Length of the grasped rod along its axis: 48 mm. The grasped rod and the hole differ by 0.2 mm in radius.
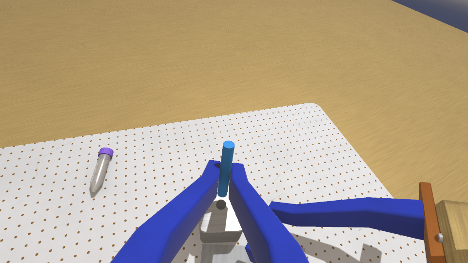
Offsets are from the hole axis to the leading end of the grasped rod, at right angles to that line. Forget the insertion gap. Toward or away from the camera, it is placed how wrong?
Too far away from the camera
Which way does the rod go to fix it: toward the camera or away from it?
Toward the camera, 3.4 mm.
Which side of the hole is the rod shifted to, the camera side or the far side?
The far side, 3.4 mm.
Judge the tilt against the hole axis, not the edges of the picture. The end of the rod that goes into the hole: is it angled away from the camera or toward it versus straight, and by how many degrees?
Toward the camera, 13°
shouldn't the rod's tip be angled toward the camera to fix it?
no
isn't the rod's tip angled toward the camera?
yes
